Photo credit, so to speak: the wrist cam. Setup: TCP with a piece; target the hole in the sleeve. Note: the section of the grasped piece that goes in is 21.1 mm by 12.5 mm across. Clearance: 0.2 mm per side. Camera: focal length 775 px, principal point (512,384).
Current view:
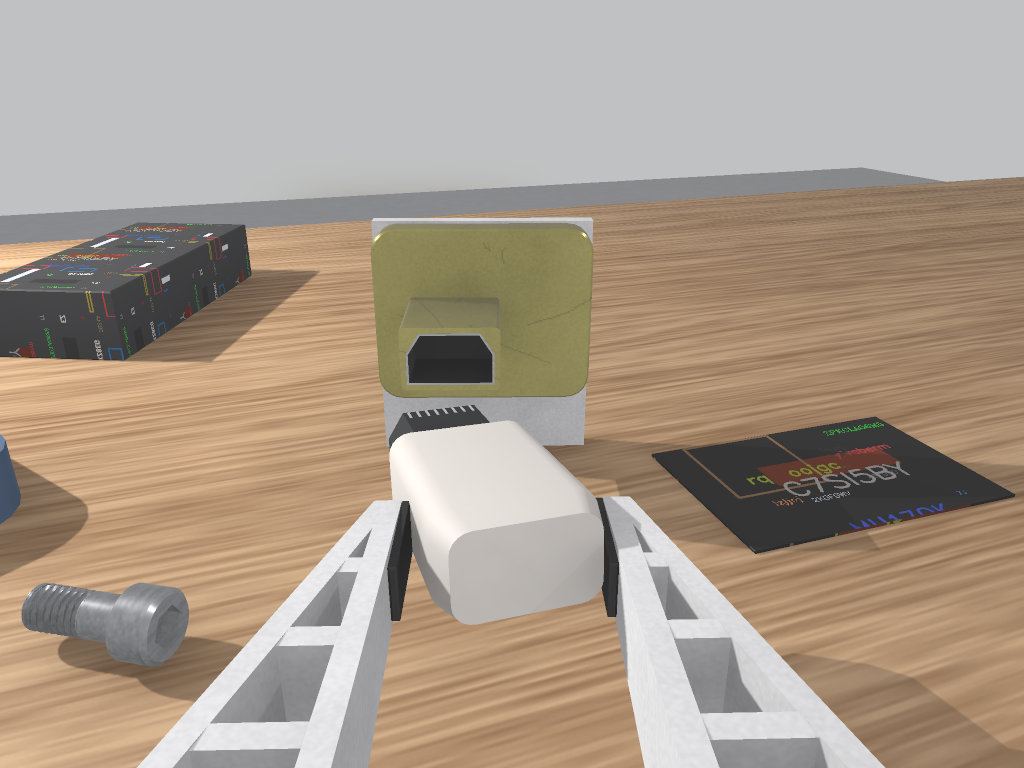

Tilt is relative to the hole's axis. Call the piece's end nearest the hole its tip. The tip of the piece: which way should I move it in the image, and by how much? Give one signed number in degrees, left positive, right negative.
-15°
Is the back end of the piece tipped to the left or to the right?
right
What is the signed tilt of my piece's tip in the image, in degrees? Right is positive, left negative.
-15°
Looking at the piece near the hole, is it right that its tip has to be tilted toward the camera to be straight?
Yes
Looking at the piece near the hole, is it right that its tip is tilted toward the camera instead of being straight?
No
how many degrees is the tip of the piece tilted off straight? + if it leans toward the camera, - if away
-10°
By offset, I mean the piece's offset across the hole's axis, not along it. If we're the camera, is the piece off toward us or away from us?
away from us
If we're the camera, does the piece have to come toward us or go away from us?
toward us
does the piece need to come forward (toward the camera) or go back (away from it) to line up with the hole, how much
forward, 1.3 mm
